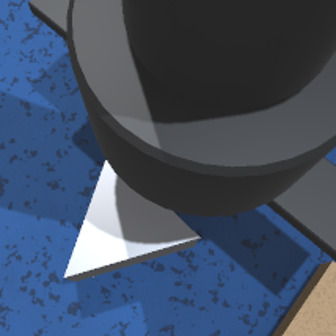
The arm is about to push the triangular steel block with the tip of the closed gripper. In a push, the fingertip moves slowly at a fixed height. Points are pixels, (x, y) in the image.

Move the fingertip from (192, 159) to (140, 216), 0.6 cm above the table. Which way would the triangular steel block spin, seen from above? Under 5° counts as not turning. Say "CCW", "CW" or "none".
none
